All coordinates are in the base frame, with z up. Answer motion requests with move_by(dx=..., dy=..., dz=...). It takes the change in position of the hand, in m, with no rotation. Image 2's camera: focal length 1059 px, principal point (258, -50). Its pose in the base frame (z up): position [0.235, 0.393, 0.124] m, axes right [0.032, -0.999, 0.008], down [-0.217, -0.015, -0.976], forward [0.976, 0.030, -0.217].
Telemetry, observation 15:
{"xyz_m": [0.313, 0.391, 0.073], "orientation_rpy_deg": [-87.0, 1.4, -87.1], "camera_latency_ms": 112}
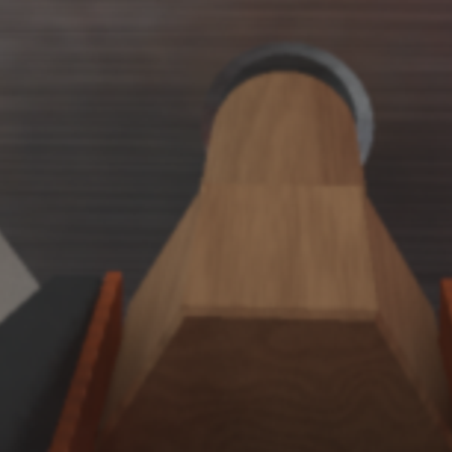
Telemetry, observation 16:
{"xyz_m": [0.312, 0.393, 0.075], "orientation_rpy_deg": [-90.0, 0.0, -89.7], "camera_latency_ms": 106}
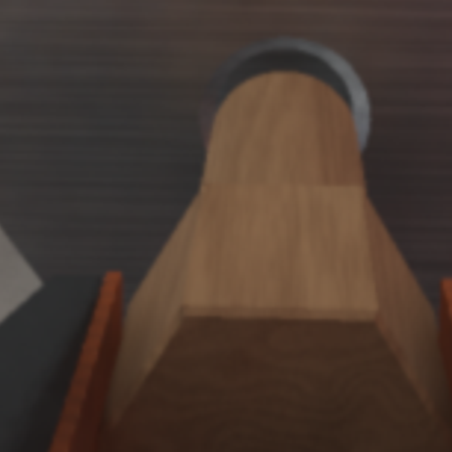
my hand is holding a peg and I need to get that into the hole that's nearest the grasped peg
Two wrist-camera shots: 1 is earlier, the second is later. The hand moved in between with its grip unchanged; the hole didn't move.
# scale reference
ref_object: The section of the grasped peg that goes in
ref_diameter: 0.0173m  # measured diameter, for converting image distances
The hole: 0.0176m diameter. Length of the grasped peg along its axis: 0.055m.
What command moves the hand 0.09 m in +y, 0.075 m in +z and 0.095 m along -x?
move_by(dx=-0.095, dy=0.090, dz=0.075)
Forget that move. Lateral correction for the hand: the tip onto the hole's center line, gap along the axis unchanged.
move_by(dx=0.000, dy=0.000, dz=0.000)
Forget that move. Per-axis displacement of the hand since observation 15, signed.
[-0.001, 0.002, 0.002]
